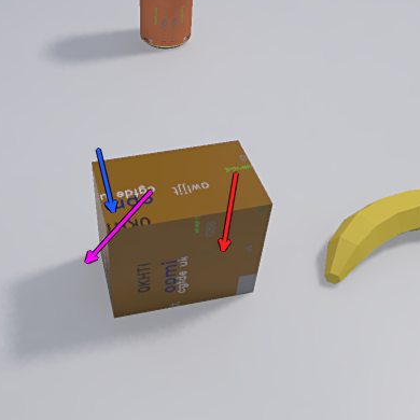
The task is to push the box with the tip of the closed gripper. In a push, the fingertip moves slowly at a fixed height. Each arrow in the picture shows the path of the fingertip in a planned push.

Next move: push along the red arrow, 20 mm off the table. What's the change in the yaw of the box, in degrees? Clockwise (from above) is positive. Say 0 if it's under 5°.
40
